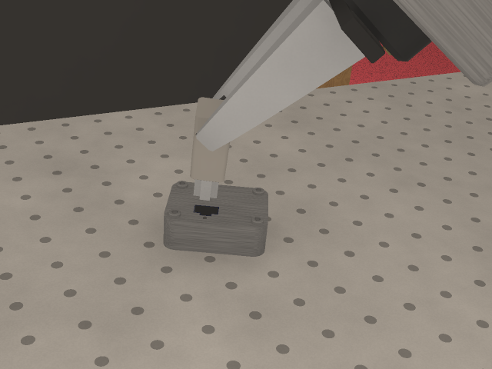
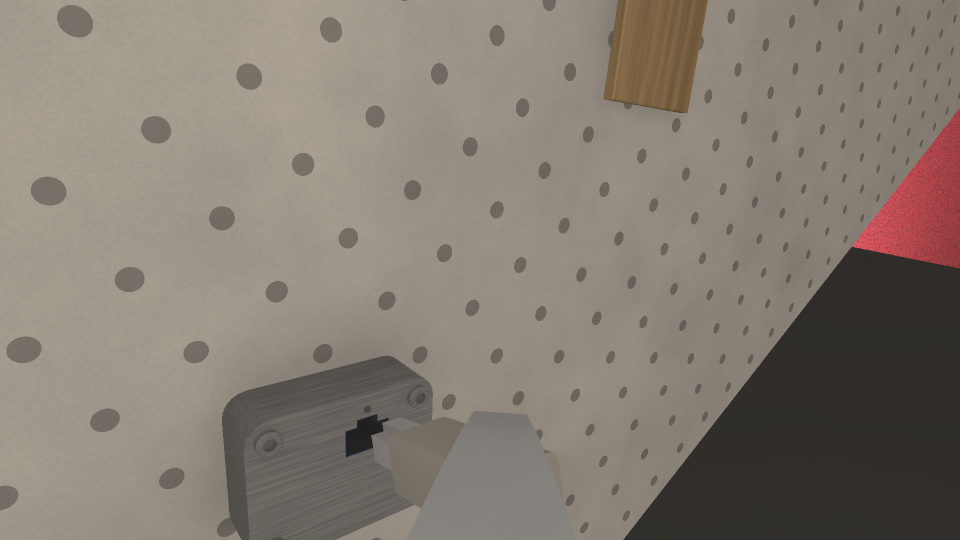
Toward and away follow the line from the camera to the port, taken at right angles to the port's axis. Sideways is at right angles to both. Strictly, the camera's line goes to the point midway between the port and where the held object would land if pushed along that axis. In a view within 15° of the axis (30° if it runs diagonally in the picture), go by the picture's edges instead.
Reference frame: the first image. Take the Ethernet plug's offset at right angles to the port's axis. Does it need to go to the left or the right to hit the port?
right
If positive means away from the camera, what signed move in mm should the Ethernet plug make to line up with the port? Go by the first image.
+5.5 mm
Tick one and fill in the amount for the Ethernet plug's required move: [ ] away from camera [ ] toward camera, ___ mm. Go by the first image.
Away from camera, 5.5 mm
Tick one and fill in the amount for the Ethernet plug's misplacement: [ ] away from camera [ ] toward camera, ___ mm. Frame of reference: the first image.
Toward camera, 5.5 mm
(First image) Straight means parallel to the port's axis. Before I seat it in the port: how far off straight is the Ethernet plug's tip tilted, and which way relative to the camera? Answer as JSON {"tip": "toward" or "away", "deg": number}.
{"tip": "away", "deg": 17}
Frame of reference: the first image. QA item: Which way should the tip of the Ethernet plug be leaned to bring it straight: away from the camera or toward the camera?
The tip should be leaned 17° toward the camera.
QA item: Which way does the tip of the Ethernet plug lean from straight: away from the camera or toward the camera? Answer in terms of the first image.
The tip leans 17° away from the camera.
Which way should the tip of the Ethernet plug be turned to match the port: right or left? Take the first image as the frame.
Right
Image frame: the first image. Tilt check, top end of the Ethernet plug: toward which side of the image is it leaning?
Right
